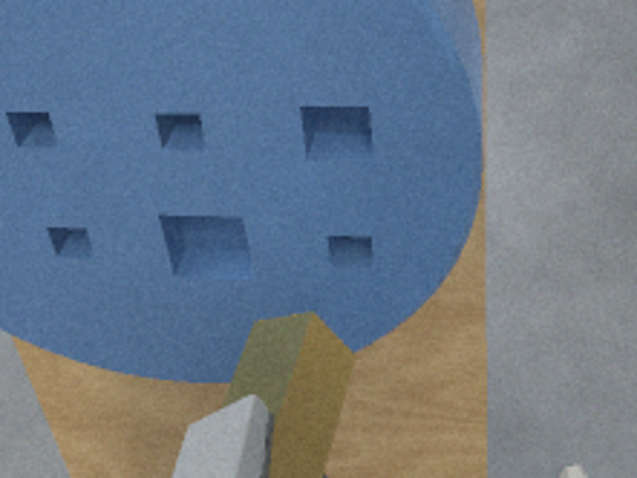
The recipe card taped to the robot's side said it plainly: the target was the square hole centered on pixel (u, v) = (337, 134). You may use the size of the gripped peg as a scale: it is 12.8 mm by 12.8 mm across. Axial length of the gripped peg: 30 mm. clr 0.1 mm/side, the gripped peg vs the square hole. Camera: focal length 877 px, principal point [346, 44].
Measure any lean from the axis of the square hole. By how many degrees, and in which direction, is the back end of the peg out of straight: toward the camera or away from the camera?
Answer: 10°, away from the camera
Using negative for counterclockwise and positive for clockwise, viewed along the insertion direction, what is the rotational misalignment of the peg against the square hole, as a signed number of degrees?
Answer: -28°
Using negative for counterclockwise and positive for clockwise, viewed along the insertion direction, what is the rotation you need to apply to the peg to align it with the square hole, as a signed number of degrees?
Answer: +28°
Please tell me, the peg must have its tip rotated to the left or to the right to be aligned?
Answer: To the left.
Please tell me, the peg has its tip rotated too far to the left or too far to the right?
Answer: Too far to the right.
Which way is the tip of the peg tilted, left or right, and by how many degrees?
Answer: Right, 6 degrees
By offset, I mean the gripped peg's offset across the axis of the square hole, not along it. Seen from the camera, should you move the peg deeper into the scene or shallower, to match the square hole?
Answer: Shallower
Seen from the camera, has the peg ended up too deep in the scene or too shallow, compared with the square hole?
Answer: Too deep
